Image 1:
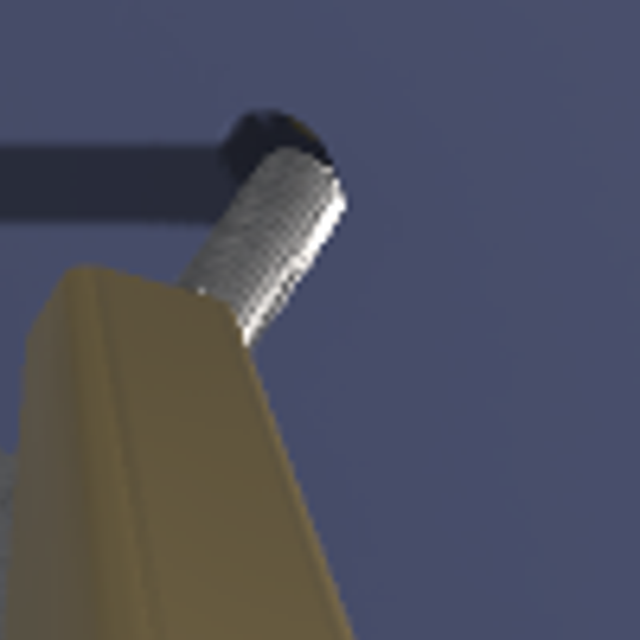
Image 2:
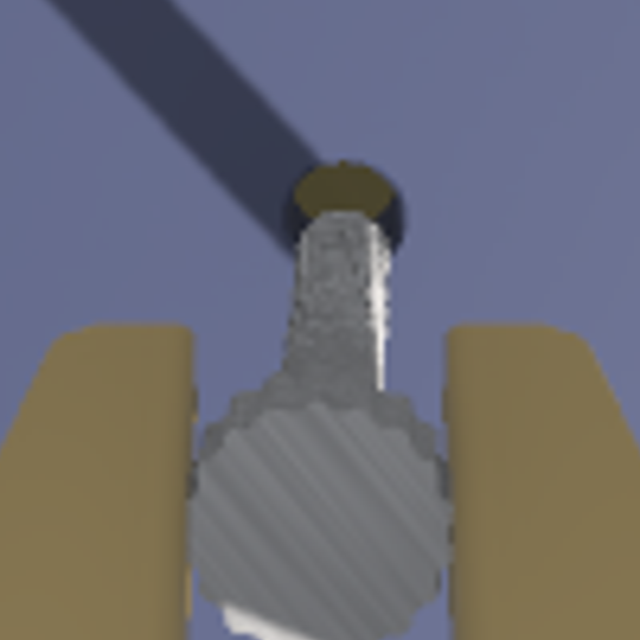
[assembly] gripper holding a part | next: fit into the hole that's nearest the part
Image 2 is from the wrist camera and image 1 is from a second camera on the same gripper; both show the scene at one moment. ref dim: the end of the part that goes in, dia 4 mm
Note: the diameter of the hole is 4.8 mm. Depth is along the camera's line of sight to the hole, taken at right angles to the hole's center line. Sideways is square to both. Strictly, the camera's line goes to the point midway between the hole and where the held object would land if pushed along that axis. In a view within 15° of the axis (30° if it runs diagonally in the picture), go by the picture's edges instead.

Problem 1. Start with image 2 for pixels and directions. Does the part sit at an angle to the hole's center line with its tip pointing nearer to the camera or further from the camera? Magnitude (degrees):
1° nearer
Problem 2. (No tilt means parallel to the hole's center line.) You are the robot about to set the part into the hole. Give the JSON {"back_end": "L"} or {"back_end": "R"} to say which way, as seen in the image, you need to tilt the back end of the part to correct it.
{"back_end": "R"}
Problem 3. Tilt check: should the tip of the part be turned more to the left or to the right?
left
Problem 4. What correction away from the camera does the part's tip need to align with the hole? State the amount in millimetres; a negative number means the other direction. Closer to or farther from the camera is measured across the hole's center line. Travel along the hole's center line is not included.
-1.4
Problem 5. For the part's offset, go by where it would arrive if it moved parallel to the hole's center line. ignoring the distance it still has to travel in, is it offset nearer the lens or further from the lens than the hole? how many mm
further from the lens, 1.4 mm
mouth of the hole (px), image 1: x=275, y=164
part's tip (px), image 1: x=301, y=188
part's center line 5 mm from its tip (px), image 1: x=251, y=259
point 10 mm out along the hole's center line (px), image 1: x=171, y=299
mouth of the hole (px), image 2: x=344, y=218
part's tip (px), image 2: x=343, y=252
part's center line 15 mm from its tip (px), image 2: x=330, y=399
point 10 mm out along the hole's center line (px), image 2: x=346, y=304
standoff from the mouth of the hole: 0.2 mm
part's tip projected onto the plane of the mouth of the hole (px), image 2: x=343, y=250
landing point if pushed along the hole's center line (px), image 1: x=303, y=185
